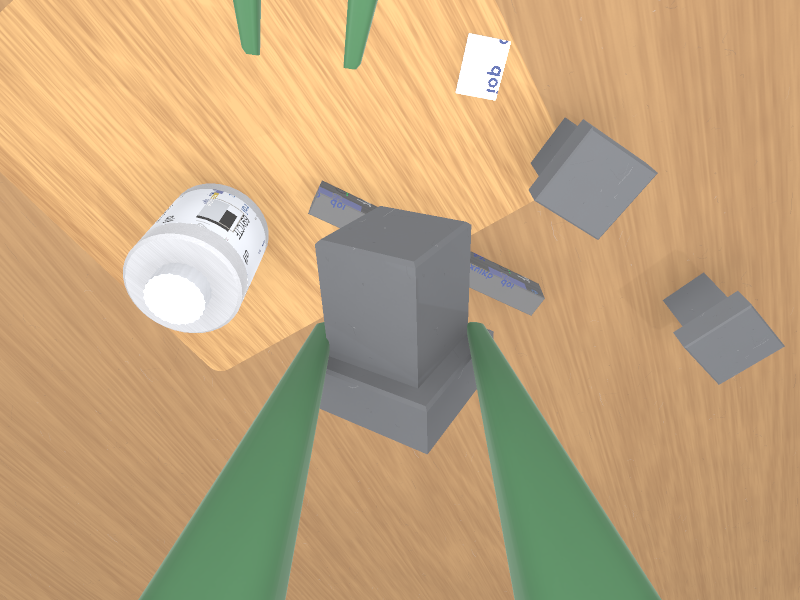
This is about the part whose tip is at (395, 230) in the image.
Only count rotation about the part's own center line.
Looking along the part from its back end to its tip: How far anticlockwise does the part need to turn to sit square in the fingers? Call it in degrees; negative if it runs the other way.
-32
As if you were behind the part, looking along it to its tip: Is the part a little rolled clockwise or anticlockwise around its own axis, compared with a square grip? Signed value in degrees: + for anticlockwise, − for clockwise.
32
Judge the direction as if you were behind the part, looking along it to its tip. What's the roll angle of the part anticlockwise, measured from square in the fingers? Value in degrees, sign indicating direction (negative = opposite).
32
